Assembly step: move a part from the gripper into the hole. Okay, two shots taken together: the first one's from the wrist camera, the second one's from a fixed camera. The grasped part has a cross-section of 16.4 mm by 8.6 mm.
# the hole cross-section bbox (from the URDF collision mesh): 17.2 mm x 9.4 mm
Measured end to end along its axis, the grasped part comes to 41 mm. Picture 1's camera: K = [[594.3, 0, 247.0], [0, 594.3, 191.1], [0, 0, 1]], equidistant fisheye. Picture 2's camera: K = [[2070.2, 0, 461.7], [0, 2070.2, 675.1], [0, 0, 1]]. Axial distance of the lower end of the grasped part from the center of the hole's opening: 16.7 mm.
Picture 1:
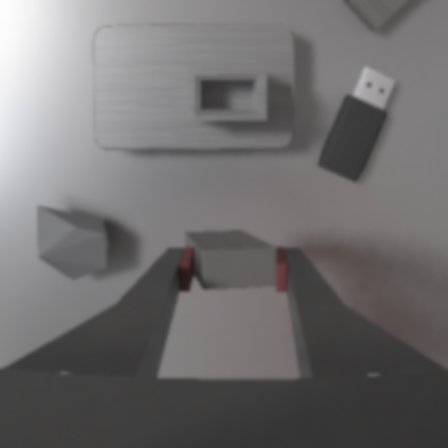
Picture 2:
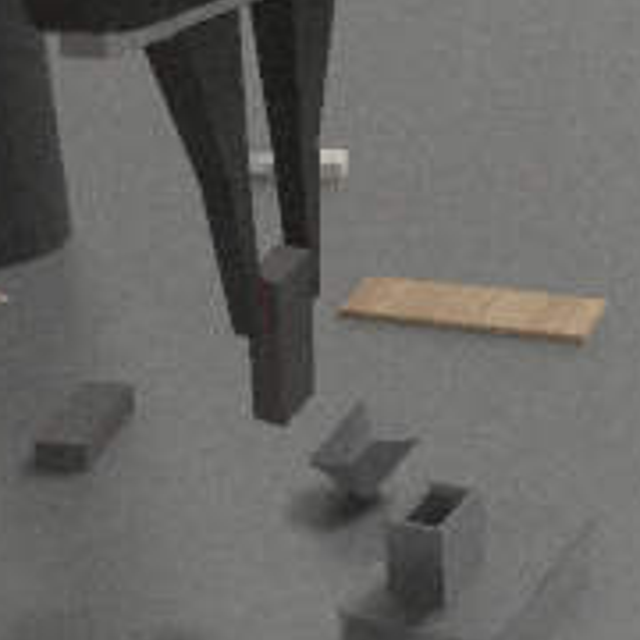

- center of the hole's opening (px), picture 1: (228, 94)
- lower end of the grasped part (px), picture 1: (213, 245)
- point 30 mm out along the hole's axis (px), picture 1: (232, 94)
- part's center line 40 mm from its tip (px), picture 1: (239, 267)
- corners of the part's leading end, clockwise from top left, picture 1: (184, 231), (241, 229), (242, 259), (185, 261)
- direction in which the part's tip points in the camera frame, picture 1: [-0.20, -0.03, 0.98]
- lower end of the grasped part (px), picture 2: (284, 406)
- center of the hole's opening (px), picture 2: (433, 504)
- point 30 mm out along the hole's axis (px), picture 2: (427, 392)
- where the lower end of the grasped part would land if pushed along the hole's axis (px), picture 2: (290, 465)
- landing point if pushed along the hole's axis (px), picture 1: (213, 232)

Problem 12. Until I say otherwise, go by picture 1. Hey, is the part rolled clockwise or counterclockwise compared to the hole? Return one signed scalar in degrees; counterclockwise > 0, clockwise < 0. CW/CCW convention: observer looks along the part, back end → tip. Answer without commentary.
0

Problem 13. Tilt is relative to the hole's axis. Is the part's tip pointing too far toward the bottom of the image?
Yes

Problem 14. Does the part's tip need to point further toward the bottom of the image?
No

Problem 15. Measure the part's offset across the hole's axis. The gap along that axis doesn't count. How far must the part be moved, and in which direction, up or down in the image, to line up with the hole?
42.6 mm up

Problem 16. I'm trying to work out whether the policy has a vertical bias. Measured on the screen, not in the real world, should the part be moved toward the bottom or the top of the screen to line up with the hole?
Top

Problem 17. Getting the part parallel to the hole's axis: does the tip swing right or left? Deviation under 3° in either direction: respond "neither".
right

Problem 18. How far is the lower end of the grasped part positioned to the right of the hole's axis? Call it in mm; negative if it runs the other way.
-5.0

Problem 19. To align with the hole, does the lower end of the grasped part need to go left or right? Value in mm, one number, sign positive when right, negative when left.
5.0
